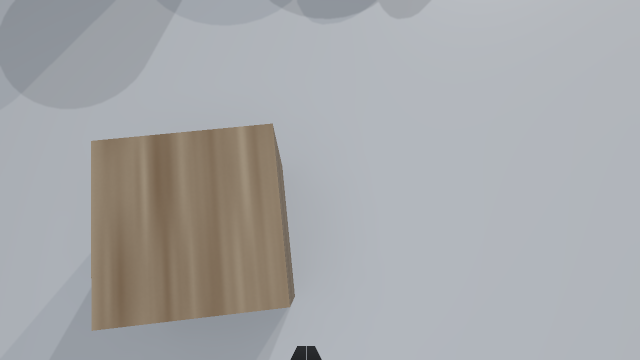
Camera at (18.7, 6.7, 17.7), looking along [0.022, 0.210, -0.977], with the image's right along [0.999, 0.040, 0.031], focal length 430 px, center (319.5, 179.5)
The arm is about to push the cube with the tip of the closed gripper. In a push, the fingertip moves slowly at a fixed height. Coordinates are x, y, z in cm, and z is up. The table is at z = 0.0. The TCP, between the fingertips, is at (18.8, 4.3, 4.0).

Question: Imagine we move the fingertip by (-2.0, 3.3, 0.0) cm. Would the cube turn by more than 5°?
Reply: Yes

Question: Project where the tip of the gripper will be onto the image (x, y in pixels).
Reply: (248, 241)

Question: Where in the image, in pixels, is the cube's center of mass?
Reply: (208, 230)

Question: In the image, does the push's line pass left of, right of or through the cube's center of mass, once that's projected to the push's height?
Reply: Right of it

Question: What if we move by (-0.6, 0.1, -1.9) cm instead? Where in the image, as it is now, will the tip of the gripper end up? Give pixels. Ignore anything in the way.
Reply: (289, 339)
